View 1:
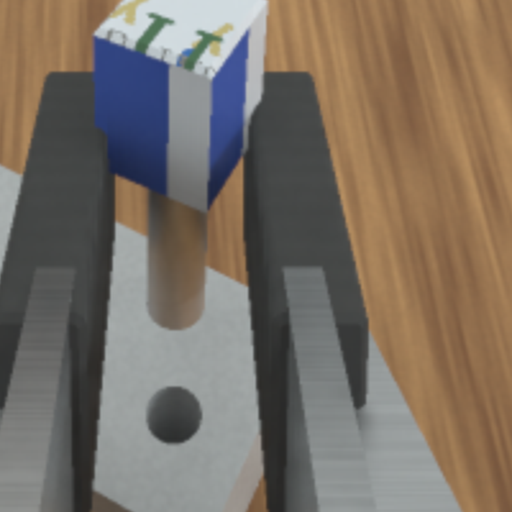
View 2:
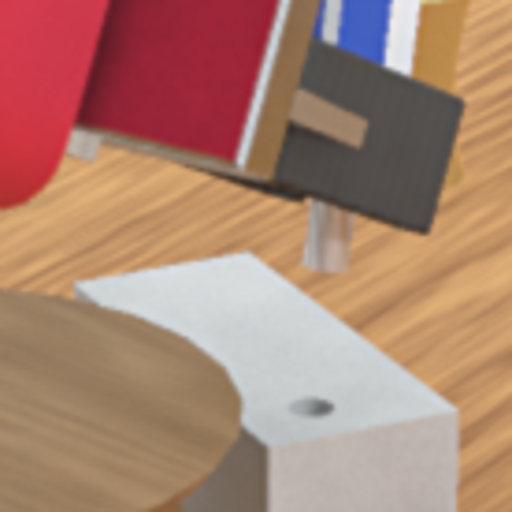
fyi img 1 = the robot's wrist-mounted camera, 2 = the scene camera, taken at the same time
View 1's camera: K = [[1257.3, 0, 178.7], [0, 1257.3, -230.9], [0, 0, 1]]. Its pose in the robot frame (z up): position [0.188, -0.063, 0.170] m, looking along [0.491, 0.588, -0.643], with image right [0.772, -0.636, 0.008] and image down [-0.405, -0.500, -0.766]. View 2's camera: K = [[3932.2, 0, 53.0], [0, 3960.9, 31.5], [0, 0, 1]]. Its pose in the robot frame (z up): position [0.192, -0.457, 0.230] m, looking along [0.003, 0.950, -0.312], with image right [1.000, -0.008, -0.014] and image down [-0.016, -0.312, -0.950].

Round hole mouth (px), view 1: x=173, y=414
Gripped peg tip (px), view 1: x=175, y=304
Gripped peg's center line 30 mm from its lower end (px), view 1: x=181, y=61
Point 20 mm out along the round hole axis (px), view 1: x=174, y=318
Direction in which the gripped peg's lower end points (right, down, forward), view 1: [-0.02, 0.87, 0.49]
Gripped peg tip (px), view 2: x=325, y=266
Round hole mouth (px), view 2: x=311, y=407
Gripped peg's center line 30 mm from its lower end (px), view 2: x=356, y=19
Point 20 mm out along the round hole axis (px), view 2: x=312, y=252
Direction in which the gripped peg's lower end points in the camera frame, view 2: [-0.11, 0.98, 0.17]
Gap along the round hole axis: 17 mm
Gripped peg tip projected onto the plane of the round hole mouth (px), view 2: x=324, y=400
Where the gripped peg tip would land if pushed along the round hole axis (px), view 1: x=174, y=388
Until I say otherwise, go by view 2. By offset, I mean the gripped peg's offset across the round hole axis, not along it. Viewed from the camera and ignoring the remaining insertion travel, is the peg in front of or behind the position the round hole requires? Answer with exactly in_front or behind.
behind
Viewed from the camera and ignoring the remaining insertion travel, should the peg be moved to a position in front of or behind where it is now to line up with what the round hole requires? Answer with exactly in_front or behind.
in_front
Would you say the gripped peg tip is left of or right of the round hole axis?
Right
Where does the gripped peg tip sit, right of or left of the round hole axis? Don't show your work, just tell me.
Right
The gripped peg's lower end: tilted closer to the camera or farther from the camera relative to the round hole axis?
Closer
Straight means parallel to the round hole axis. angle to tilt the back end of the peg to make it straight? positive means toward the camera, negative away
+9°
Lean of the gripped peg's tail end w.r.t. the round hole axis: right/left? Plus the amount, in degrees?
Right, 7°
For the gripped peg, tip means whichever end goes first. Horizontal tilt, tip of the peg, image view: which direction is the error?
Left
